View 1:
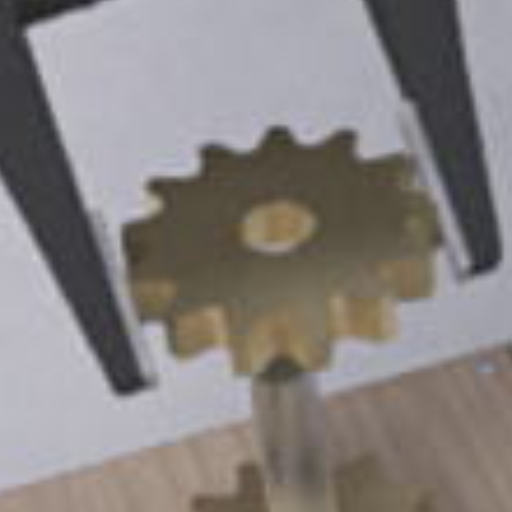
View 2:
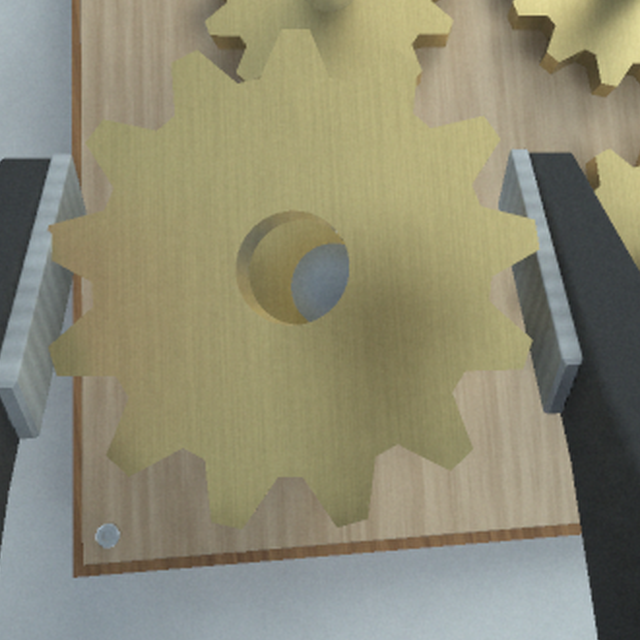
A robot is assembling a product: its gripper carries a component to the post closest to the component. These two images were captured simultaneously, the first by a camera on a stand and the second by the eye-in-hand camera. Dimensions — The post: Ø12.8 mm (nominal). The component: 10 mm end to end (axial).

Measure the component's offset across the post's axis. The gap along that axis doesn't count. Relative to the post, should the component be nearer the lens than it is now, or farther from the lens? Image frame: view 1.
Farther
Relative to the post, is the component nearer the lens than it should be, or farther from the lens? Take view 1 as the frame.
Nearer
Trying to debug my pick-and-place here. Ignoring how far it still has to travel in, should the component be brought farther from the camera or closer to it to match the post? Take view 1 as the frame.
Farther
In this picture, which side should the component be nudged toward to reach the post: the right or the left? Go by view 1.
It should be nudged toward the left.
